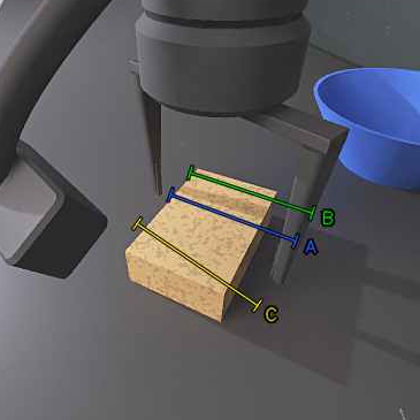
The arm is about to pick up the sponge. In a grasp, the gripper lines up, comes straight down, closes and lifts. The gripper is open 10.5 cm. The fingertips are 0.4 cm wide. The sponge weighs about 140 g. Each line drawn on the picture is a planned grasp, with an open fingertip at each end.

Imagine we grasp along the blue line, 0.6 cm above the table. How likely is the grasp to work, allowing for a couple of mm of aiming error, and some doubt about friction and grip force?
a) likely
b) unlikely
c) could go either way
a
